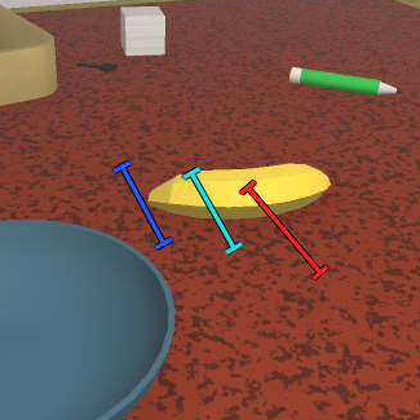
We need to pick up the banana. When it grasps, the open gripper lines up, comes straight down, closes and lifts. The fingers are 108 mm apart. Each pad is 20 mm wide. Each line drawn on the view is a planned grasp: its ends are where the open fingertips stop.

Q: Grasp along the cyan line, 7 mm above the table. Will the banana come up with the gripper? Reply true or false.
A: true
